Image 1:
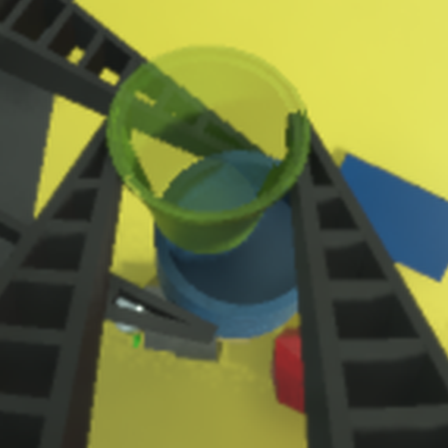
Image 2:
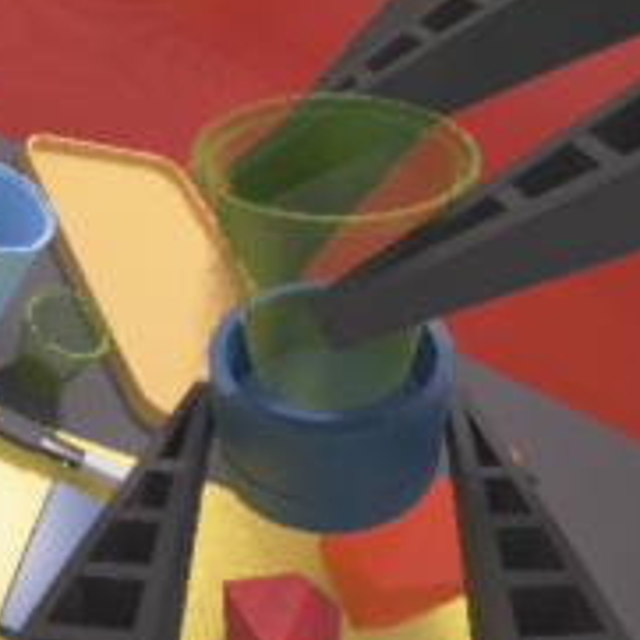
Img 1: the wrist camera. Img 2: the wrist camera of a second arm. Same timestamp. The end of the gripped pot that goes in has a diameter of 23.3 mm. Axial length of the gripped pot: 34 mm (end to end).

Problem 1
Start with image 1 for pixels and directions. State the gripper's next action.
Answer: Move the gripped pot 9.1 mm right. Then push it straight in.
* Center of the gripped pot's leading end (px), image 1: (206, 204)
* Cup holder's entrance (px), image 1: (243, 230)
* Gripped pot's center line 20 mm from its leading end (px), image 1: (207, 162)
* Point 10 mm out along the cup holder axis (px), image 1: (247, 213)
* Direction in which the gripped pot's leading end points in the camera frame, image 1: [-0.03, 0.56, 0.83]
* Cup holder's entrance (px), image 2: (331, 347)
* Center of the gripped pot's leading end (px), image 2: (331, 355)
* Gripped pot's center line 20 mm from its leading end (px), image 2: (333, 240)
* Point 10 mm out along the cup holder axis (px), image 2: (332, 295)
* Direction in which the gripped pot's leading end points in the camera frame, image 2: [-0.02, 0.76, 0.65]
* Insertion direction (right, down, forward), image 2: [-0.02, 0.78, 0.62]
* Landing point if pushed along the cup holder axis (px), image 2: (331, 385)
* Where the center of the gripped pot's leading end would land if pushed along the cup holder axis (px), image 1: (204, 214)
